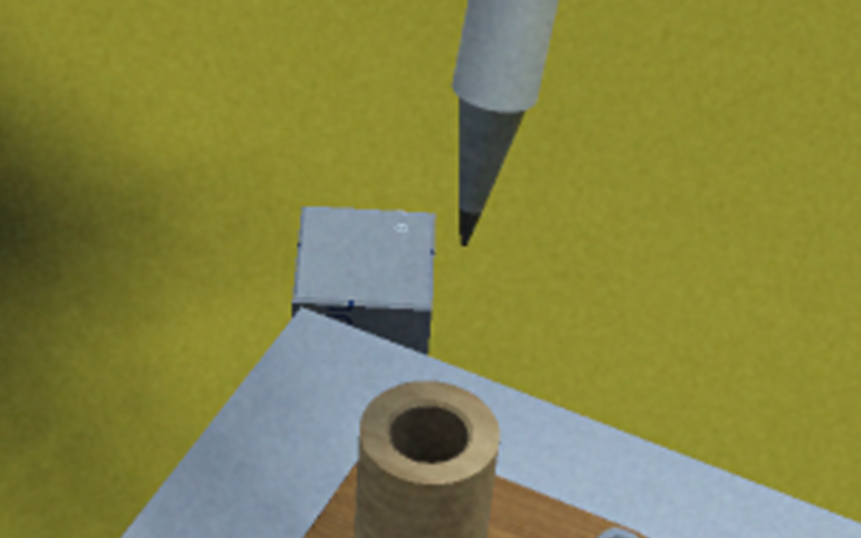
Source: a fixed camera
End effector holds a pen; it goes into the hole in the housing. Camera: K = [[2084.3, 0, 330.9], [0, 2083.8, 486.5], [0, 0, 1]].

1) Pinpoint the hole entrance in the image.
(429, 431)
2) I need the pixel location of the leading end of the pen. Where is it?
(463, 244)
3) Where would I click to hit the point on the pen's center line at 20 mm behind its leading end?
(500, 63)
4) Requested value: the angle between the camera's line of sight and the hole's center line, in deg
43°
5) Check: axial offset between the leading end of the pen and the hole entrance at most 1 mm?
No
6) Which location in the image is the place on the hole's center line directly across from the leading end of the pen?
(448, 225)
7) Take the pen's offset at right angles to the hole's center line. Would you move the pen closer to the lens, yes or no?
No
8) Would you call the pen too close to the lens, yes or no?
Yes
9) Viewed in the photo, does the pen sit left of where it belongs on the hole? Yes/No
No
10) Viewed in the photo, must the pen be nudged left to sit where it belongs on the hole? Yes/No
Yes
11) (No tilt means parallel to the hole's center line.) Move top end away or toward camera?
toward
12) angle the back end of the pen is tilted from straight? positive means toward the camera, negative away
-13°
